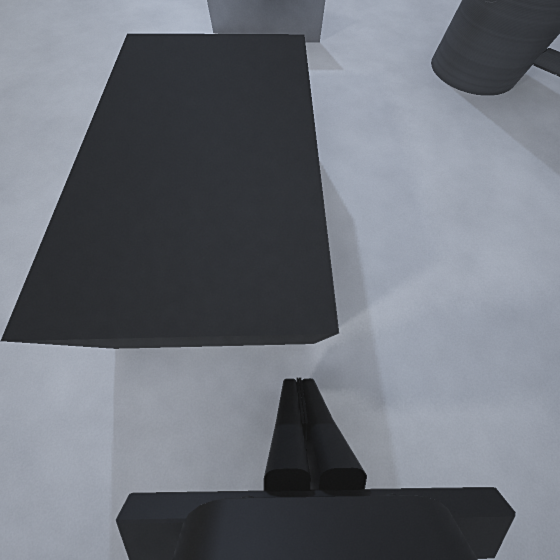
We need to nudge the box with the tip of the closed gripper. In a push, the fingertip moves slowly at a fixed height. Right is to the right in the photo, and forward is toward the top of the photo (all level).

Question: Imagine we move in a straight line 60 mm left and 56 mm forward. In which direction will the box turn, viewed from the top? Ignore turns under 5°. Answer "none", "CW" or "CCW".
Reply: CW

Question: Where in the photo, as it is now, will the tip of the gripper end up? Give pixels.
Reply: [187, 279]
